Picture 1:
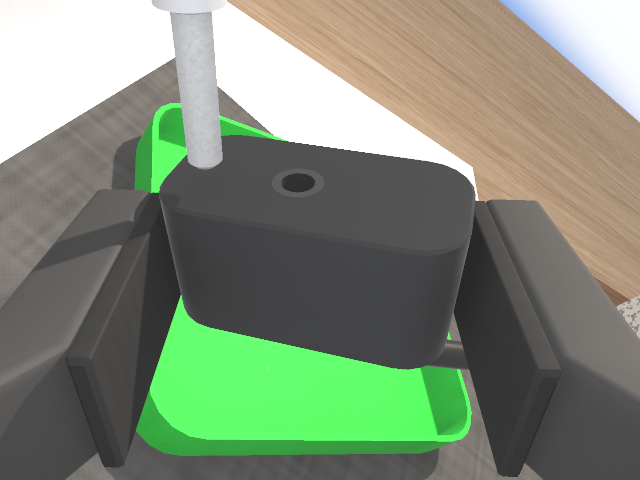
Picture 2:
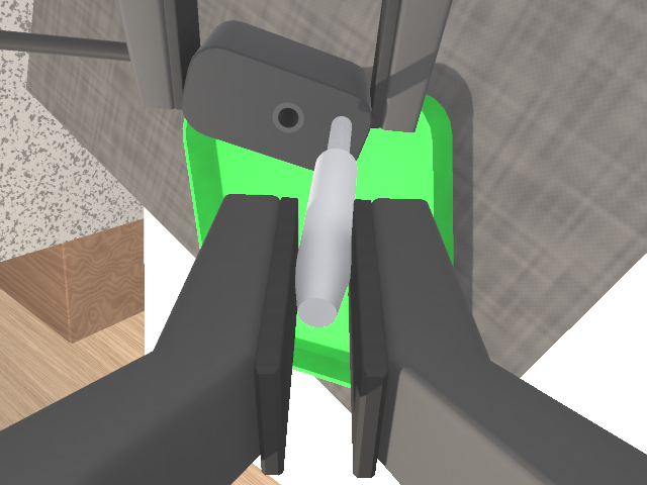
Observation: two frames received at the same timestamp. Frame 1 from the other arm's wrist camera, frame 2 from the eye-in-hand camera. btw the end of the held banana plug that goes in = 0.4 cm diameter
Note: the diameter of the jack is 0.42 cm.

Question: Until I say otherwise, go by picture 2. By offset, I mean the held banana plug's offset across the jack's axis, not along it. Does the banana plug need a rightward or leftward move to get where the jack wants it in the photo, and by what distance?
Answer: Leftward, 10.7 mm
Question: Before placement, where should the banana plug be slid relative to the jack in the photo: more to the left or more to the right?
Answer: It should be slid more to the left.
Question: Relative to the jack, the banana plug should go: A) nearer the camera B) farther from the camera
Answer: B
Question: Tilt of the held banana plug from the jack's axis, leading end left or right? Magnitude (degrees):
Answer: 2.5° right
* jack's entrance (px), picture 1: (298, 182)
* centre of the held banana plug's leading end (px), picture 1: (205, 163)
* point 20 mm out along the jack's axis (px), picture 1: (293, 13)
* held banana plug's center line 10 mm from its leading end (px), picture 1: (197, 81)
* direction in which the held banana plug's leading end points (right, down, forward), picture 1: [-0.05, 0.77, 0.63]
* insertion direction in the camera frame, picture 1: [0.00, 0.77, 0.64]
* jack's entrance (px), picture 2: (288, 117)
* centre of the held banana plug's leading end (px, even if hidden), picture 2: (341, 124)
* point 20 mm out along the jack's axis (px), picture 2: (278, 163)
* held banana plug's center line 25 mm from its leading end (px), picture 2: (333, 188)
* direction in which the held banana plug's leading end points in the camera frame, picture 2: [0.08, -0.58, 0.81]
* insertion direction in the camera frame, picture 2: [0.04, -0.58, 0.82]
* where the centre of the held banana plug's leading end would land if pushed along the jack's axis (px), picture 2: (341, 118)
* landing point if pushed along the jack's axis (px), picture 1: (209, 186)
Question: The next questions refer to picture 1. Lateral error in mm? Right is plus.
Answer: -10.7 mm
